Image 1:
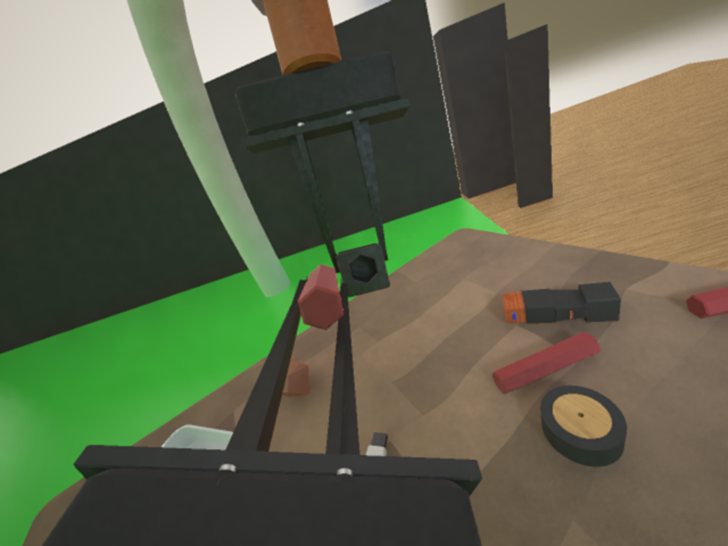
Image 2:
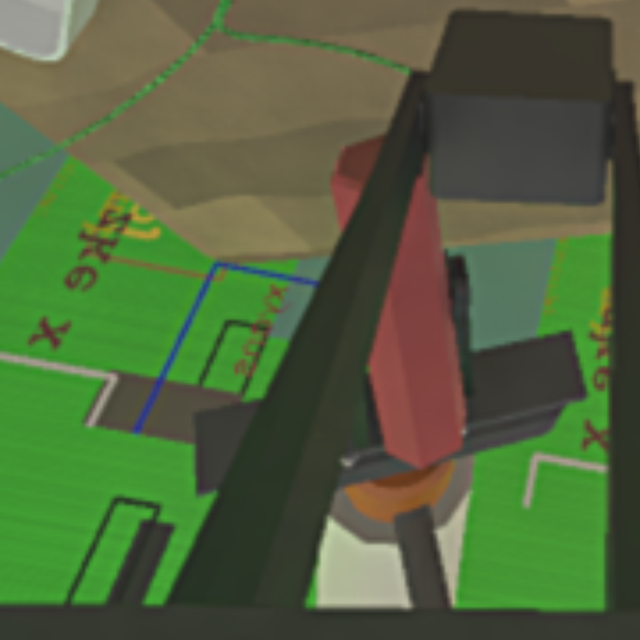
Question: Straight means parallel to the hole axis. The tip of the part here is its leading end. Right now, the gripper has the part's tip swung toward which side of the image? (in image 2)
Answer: Left
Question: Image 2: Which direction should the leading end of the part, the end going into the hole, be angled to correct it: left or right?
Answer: right
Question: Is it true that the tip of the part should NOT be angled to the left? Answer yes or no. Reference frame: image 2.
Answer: yes
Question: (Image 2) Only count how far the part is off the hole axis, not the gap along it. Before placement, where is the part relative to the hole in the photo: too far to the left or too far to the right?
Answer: It's too far to the left.
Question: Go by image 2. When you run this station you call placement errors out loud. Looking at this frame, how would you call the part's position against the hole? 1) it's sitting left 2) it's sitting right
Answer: 1
